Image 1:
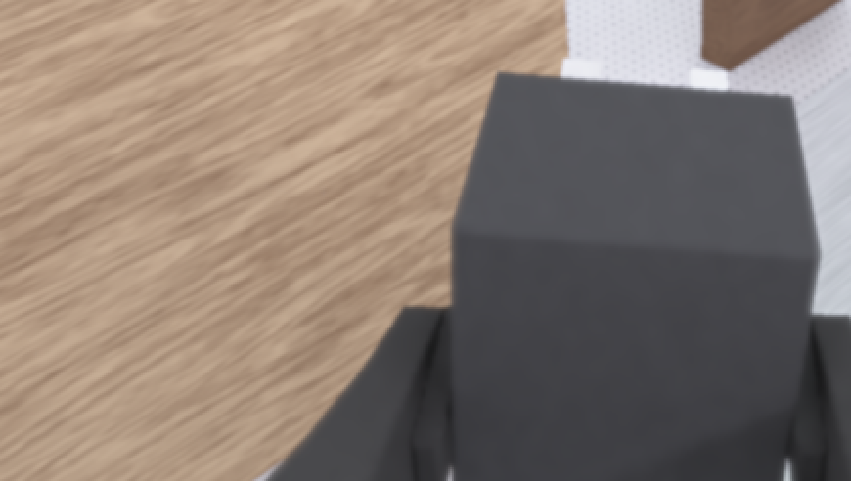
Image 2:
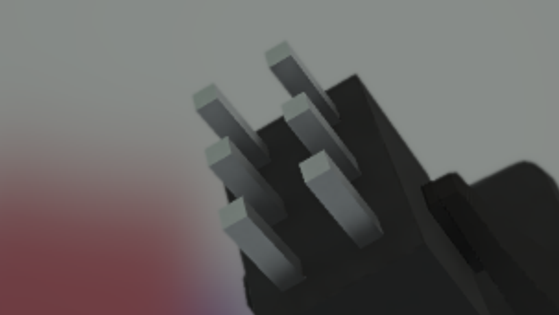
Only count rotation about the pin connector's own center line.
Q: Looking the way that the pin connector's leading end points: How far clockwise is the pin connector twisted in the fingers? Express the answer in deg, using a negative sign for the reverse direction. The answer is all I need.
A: 4
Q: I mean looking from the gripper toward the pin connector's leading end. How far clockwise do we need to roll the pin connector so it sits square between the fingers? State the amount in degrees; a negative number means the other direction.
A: -4
